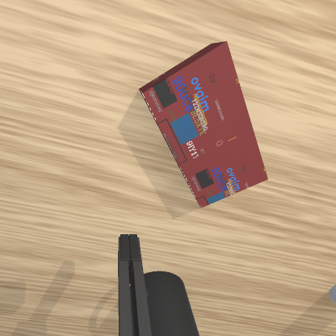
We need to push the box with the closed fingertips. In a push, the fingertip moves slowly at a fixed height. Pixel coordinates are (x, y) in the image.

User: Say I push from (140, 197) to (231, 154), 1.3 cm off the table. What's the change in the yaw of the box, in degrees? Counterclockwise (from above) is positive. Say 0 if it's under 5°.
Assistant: 38
